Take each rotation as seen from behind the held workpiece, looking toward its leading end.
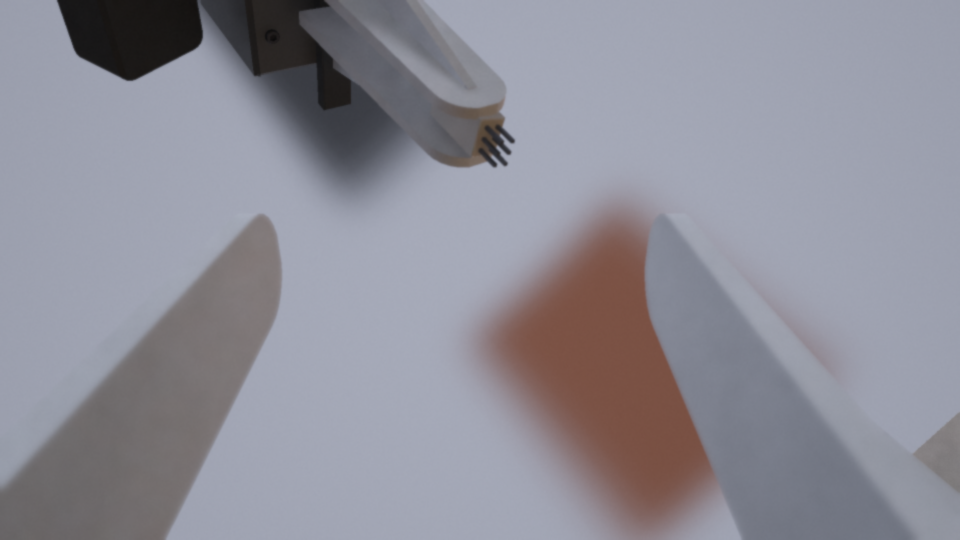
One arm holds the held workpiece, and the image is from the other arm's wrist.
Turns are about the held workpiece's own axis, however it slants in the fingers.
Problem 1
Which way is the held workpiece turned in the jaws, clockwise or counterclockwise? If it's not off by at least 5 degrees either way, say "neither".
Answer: counterclockwise
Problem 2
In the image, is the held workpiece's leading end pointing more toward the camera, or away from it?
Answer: toward
